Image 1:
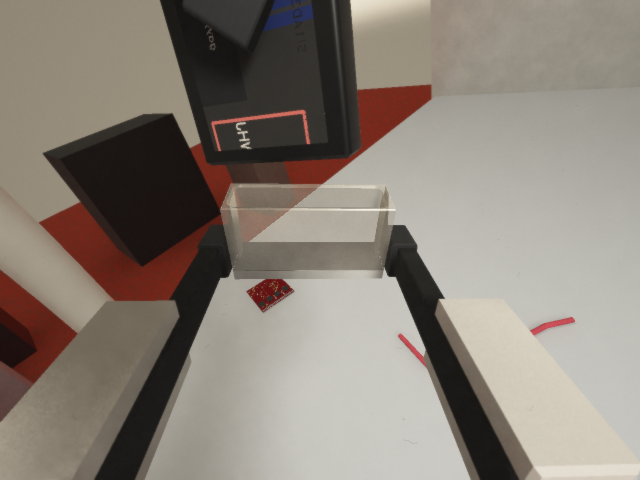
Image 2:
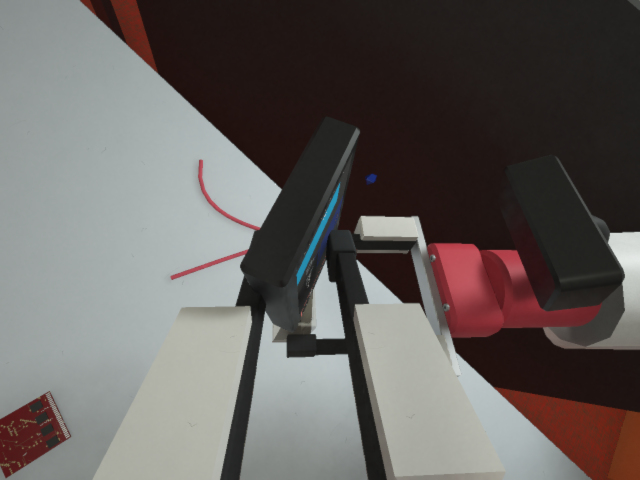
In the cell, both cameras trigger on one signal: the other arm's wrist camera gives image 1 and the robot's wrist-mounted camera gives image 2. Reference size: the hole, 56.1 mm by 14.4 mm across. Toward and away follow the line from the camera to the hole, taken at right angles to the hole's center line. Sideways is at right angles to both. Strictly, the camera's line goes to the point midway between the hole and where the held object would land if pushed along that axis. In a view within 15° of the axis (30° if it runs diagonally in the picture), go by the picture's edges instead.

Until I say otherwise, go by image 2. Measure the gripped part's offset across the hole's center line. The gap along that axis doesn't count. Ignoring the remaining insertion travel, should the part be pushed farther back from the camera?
Yes.
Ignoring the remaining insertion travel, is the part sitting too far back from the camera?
No.
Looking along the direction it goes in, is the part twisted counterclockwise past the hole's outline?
No.
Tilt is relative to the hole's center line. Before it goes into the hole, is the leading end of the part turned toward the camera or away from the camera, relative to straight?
away
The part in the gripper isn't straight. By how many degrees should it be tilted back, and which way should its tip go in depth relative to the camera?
14°, tip toward the camera
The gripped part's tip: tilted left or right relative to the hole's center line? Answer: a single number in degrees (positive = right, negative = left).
8
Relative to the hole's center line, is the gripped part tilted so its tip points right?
Yes
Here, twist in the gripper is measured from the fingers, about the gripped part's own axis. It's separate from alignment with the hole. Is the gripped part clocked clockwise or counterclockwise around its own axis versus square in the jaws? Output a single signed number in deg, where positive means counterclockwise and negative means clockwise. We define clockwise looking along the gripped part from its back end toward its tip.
-24
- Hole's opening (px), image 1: (309, 195)
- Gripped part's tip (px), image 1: (279, 158)
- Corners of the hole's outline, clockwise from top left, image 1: (235, 185), (381, 186), (389, 206), (227, 205)
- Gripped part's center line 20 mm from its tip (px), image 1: (267, 93)
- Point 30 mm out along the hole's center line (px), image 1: (309, 109)
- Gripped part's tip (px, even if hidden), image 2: (305, 278)
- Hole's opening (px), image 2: (298, 273)
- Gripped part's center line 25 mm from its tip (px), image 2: (305, 262)
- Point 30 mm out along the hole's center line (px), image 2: (312, 246)
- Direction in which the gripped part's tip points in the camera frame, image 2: [-0.05, 0.40, 0.91]
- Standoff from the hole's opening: 14.1 mm
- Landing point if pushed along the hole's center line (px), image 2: (299, 289)
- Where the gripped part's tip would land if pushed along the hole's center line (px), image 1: (281, 195)
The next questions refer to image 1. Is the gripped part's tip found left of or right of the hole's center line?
Left
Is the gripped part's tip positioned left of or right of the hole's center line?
Left
